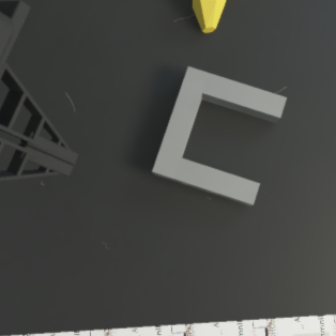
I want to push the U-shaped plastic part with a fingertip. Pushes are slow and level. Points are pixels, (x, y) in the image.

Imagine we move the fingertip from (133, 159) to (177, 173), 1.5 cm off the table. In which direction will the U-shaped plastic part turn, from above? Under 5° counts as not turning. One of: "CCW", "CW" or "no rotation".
CCW
